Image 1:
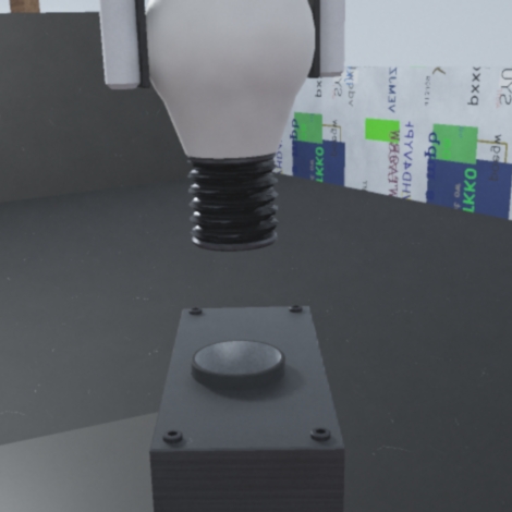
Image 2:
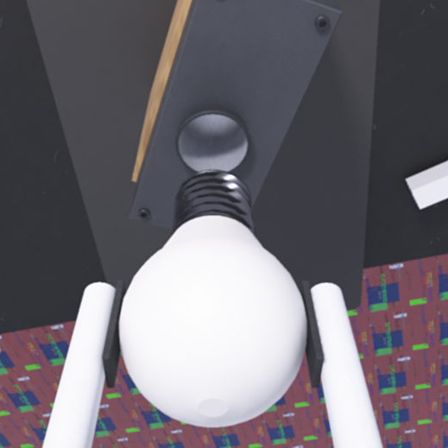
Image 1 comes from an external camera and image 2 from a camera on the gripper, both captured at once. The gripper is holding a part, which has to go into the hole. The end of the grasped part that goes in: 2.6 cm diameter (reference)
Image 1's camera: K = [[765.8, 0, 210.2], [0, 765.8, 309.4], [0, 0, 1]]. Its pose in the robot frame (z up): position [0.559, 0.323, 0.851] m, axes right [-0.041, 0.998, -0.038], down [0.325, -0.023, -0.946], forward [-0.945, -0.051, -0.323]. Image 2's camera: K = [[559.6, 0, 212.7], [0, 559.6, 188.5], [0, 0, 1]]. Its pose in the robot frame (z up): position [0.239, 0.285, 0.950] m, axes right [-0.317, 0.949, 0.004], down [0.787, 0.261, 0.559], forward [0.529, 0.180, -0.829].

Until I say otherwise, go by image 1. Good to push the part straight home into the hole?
Yes. It's lined up and straight, so push it straight in.
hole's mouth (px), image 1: [237, 356]
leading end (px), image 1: [234, 241]
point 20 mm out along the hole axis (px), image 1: [236, 294]
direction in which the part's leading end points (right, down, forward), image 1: [0.04, 0.94, 0.32]
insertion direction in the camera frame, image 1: [0.04, 0.95, 0.32]
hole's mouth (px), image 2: [212, 145]
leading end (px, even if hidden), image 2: [213, 200]
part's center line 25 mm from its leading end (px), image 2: [213, 248]
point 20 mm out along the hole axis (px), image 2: [213, 173]
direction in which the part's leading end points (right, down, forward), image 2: [0.00, -0.56, 0.83]
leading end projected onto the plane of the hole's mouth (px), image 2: [212, 145]
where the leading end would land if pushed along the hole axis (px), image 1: [238, 356]
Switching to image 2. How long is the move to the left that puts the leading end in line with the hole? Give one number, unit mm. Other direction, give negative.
0.0
